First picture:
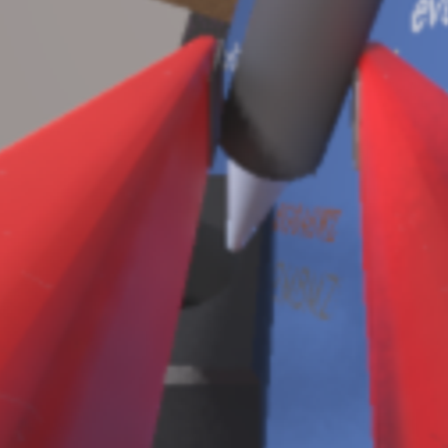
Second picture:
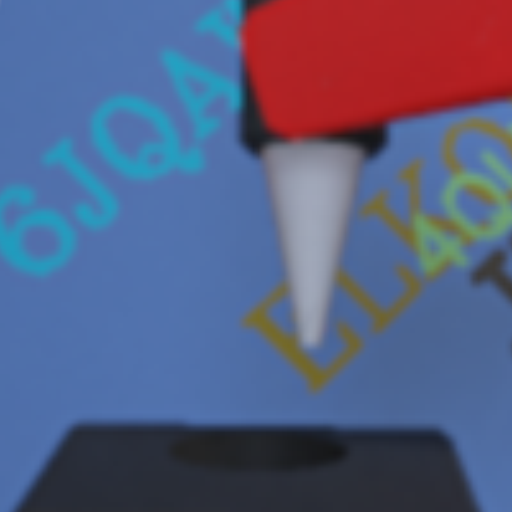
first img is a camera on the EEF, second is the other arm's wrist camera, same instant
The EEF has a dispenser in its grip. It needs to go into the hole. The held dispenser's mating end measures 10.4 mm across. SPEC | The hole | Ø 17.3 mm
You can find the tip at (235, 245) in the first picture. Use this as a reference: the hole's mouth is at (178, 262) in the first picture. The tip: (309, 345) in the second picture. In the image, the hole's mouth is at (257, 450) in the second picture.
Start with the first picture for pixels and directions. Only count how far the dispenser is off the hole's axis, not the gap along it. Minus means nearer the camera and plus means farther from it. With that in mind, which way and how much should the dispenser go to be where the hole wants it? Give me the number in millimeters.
+5.9 mm
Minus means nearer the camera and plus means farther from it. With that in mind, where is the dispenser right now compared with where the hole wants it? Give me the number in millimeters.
-5.9 mm
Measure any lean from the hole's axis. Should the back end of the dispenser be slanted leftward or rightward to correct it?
It should be slanted leftward.
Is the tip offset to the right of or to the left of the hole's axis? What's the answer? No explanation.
right
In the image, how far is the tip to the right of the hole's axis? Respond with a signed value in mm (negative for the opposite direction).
8.1
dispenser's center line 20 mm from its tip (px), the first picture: (270, 140)
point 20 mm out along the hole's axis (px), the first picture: (172, 160)
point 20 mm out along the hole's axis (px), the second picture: (260, 238)
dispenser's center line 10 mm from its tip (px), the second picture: (311, 244)
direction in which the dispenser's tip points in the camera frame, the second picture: [-0.02, 1.00, -0.03]
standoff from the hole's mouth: 8.7 mm
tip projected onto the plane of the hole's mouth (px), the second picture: (308, 431)
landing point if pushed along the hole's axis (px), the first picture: (236, 288)
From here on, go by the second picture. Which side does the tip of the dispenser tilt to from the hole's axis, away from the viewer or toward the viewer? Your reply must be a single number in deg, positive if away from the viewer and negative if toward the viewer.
-15
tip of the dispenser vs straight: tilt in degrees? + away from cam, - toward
-15°
